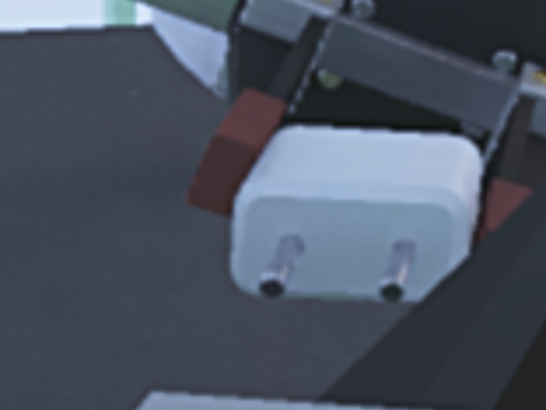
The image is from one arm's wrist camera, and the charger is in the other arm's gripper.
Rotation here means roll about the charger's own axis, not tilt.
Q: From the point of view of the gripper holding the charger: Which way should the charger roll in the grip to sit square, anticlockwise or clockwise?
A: anticlockwise

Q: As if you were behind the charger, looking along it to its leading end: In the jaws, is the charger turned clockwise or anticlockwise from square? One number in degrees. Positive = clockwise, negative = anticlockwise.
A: 18

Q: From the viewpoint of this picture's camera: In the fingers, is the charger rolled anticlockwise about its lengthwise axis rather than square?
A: yes

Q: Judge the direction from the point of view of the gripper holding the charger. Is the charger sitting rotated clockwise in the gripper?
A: yes
